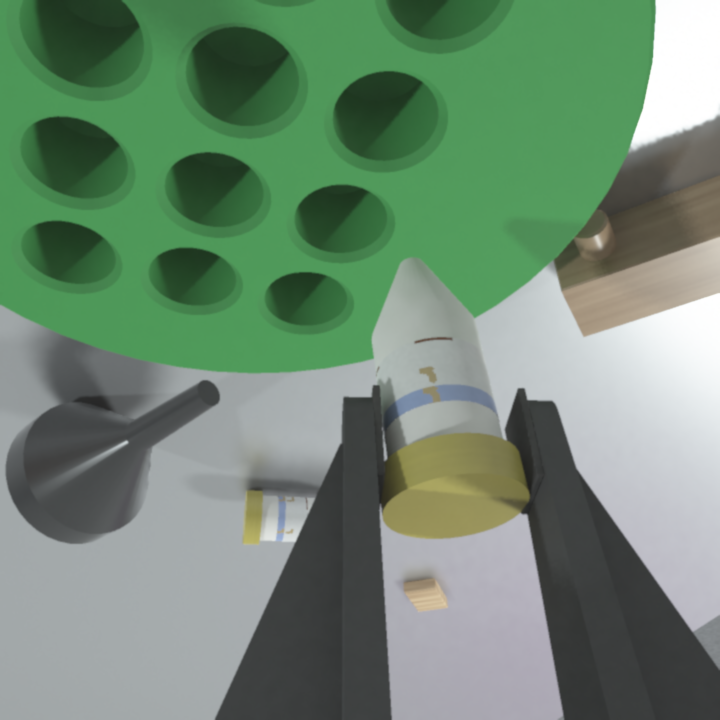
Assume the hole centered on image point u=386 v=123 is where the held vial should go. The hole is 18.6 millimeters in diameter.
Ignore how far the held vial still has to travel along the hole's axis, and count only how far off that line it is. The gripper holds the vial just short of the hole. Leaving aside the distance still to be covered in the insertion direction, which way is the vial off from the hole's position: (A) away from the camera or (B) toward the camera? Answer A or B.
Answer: A

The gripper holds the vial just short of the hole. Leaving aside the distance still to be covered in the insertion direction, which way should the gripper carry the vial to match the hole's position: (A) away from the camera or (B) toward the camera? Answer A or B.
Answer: B

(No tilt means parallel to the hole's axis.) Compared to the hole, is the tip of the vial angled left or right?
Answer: Left.

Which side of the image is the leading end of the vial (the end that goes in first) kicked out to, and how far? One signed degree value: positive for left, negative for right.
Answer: 3.2°

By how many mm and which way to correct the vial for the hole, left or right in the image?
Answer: 2 mm left
